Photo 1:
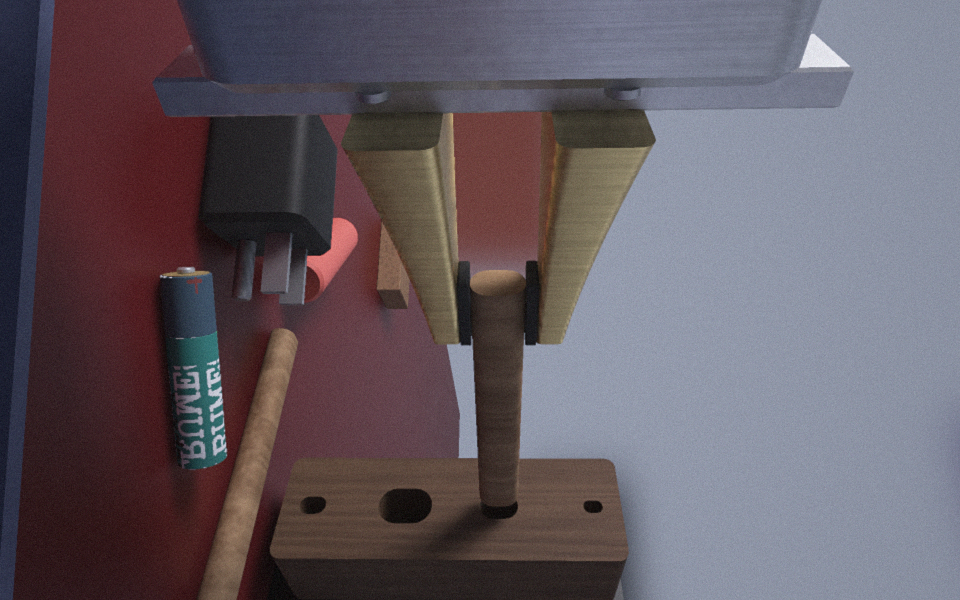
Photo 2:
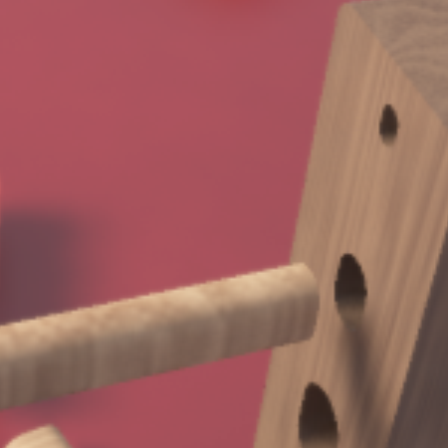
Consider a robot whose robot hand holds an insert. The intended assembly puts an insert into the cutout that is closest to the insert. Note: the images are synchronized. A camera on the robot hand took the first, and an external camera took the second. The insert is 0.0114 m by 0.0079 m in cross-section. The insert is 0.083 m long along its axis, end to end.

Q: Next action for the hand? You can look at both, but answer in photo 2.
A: It's lined up and straight, so slide it straight in.
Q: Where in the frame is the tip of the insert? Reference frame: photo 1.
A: x=498, y=493
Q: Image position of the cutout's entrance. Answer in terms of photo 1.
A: x=498, y=506
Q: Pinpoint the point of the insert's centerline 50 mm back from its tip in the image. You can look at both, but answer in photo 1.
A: x=498, y=386
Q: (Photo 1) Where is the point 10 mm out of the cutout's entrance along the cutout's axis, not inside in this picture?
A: x=498, y=488
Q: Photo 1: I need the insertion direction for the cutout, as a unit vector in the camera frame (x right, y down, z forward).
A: [0.02, 0.73, 0.68]
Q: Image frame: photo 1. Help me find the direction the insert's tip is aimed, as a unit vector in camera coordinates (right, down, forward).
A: [0.02, 0.73, 0.68]
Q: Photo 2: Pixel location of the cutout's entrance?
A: x=350, y=292
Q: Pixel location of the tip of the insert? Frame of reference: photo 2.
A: x=304, y=301
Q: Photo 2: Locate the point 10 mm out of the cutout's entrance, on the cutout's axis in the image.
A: x=283, y=307
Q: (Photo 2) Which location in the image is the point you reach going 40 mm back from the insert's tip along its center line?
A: x=17, y=364
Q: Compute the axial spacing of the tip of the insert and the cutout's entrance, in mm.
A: 7 mm
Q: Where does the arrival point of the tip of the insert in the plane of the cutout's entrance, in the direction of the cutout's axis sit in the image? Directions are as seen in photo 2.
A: x=349, y=291
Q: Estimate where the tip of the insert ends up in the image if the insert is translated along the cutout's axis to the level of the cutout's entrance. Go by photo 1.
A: x=498, y=505
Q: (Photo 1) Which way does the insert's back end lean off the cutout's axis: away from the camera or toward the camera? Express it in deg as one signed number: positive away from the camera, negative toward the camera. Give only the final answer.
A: 0
